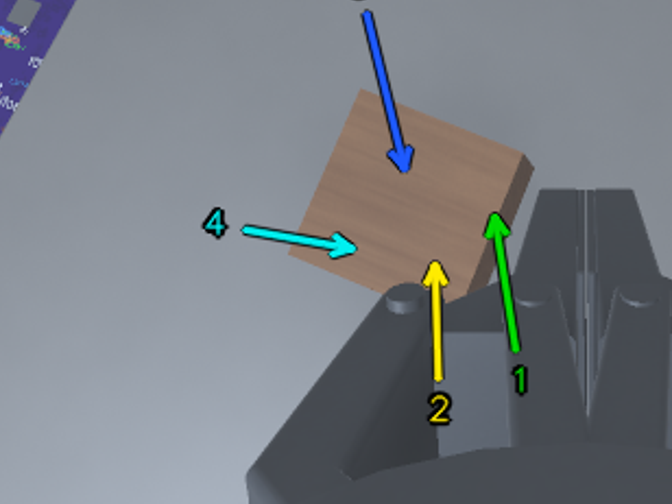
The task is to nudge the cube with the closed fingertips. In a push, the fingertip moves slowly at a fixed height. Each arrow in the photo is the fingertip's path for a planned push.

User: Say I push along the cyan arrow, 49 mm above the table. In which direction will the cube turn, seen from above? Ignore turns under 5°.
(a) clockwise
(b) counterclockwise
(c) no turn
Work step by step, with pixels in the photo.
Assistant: The push goes from [245, 229] to [351, 248].
In the photo, it goes mostly right.
The center of mass is at [423, 206]. Projected to the push's height, it's at [410, 204].
The push's line passes below the center of mass.
Pushing right, below the center of mass, turns it counterclockwise.
Answer: b
